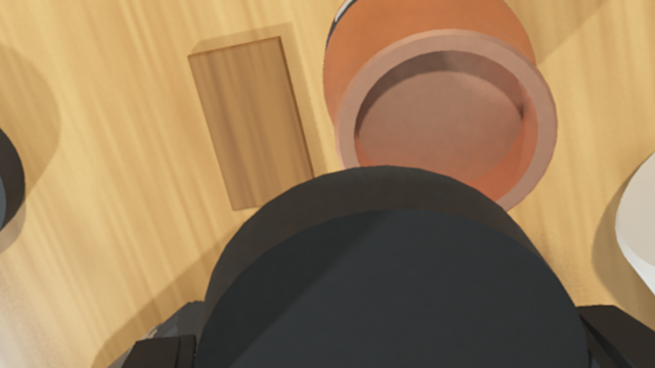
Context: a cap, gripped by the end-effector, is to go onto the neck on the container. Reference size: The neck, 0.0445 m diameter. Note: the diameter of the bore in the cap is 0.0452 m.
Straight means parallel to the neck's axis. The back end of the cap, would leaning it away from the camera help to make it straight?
Yes
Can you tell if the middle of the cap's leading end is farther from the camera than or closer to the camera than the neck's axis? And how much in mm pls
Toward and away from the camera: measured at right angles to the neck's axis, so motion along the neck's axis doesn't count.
farther, 6.1 mm
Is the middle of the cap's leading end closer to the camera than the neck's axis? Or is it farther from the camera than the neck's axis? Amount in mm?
farther, 6.1 mm
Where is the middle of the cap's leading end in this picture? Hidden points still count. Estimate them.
[374, 323]
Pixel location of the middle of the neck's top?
[444, 137]
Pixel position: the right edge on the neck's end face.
[554, 120]
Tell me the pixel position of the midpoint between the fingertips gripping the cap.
[377, 331]
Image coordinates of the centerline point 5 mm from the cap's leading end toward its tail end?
[380, 345]
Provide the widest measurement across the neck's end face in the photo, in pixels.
216 px
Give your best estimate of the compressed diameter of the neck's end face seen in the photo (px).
192 px
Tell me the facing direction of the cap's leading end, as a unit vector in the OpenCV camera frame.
[-0.01, -0.30, 0.95]
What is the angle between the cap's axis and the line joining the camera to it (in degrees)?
36 degrees
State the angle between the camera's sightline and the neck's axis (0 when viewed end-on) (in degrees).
24 degrees
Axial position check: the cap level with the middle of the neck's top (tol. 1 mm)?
no
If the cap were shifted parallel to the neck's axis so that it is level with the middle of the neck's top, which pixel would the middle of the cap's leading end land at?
[368, 175]
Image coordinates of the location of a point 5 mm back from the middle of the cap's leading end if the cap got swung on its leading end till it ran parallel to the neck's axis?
[375, 347]
